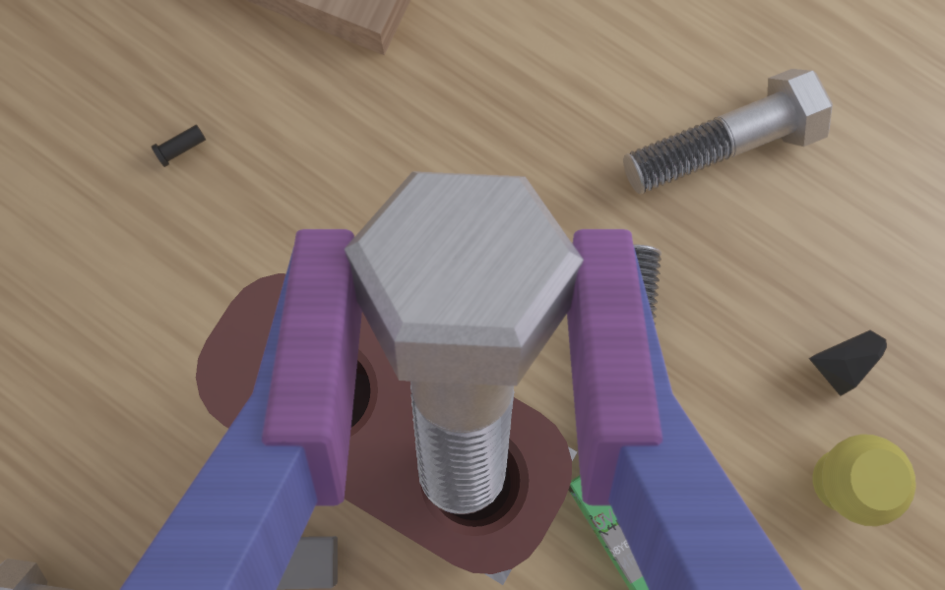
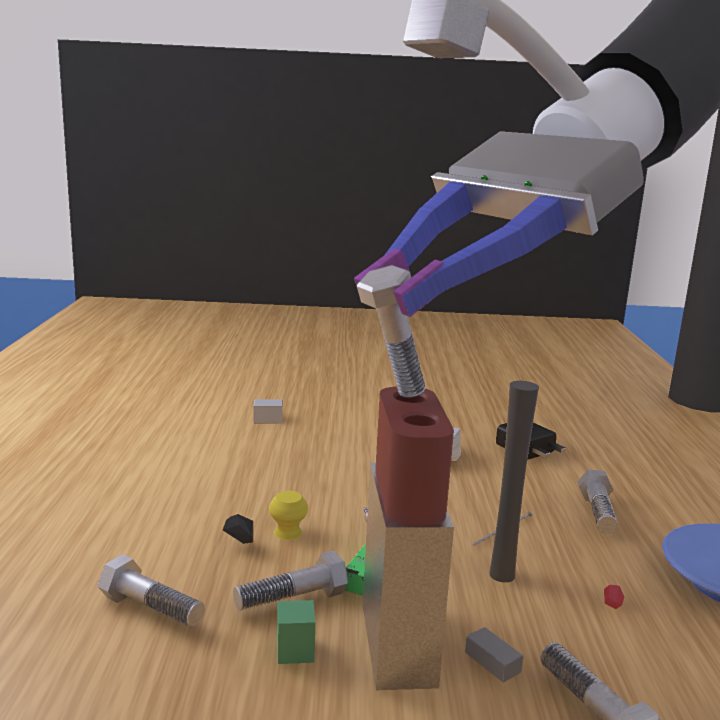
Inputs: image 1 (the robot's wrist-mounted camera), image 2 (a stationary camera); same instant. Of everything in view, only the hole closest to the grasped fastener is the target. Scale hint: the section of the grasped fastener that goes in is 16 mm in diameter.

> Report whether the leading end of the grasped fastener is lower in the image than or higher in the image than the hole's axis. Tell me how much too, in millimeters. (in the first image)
0.9 mm higher
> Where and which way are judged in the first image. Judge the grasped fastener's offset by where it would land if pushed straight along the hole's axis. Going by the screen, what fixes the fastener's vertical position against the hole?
Bring it lower
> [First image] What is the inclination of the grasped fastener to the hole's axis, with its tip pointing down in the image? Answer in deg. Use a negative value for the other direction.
20.6
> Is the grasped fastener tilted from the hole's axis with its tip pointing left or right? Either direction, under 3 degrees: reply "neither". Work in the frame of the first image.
neither
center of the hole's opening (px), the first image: [474, 480]
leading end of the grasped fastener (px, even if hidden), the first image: [461, 474]
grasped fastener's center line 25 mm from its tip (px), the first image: [462, 416]
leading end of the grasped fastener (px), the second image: [412, 390]
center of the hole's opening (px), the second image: [410, 396]
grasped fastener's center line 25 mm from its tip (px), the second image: [402, 353]
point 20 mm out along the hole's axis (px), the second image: [412, 363]
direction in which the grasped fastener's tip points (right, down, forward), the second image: [0.25, 0.84, 0.48]
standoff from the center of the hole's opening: 4.7 mm
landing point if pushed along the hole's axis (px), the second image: [411, 398]
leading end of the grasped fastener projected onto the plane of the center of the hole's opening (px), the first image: [461, 475]
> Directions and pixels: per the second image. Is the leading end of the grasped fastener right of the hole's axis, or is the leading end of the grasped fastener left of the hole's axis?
right
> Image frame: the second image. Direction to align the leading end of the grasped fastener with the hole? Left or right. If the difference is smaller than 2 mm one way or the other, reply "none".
none
